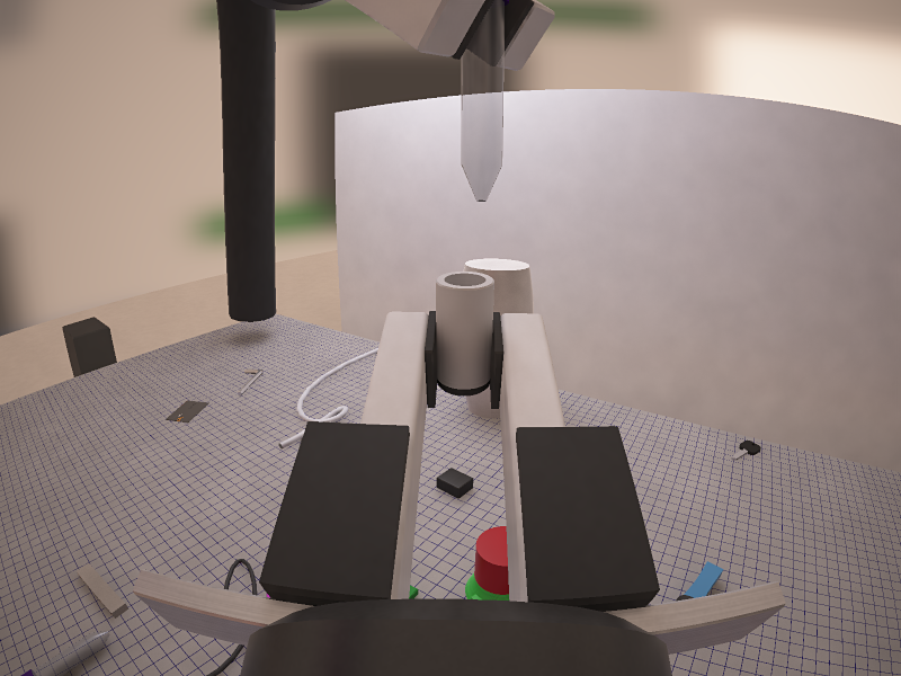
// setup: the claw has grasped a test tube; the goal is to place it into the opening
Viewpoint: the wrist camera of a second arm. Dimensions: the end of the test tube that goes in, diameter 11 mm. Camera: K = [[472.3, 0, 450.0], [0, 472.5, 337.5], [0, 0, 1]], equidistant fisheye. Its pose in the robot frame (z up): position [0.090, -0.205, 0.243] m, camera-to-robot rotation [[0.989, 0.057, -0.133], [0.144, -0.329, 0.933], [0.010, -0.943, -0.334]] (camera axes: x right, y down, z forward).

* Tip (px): (481, 200)
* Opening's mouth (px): (465, 279)
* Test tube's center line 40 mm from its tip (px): (482, 54)
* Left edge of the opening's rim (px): (444, 279)
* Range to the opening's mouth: 13.4 cm
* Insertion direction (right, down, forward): [0.00, 0.91, 0.42]
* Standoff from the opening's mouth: 23 mm
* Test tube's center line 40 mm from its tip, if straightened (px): (482, 54)
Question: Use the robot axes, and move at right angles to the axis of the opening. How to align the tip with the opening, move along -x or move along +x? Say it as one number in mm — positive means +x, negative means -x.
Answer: -4
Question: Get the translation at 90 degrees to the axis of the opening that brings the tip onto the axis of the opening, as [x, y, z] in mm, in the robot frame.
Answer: [-4.2, -0.5, 0.0]
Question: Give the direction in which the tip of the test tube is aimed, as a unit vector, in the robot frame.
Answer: [0.00, 0.09, -1.00]
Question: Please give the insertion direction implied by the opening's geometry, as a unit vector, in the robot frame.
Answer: [0.00, 0.09, -1.00]
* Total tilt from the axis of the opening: 0.0°
